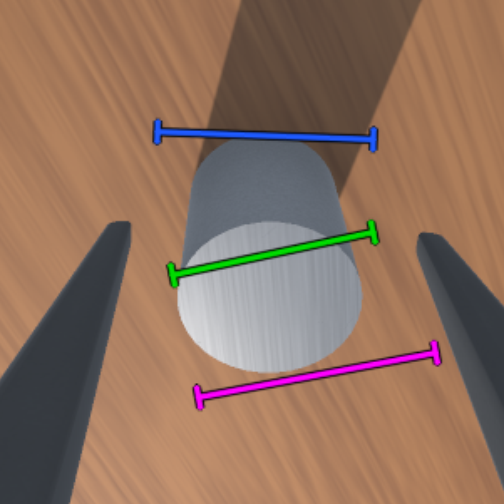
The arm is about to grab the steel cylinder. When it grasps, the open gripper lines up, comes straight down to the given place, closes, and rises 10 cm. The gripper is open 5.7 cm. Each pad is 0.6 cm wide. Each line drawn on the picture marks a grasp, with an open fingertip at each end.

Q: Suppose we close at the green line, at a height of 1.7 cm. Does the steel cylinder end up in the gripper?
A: Yes.
